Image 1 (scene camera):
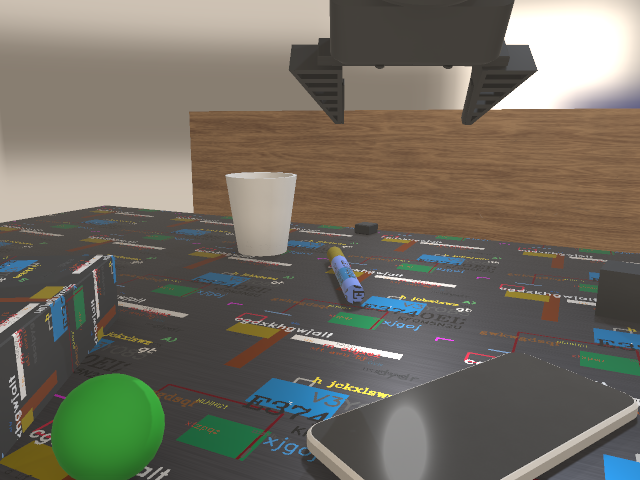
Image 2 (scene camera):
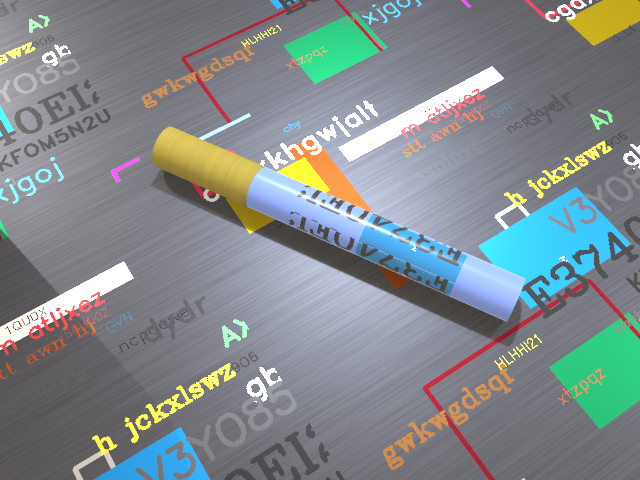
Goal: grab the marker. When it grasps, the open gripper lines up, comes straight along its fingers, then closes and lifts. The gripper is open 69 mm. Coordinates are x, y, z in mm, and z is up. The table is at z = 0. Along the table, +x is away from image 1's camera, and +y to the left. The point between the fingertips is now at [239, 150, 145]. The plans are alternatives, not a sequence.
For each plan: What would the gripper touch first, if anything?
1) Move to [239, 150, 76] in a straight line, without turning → Nothing
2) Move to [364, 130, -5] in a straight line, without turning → The marker
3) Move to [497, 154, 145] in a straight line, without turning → Nothing
